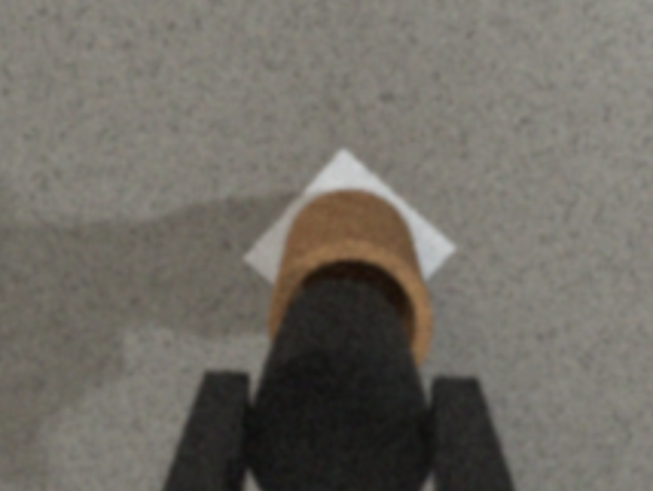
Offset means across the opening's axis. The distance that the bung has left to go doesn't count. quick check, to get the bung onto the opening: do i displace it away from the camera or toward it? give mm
away from the camera, 1.5 mm
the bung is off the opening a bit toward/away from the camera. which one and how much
toward, 1.5 mm
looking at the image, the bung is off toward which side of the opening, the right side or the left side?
the left side
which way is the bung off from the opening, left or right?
left
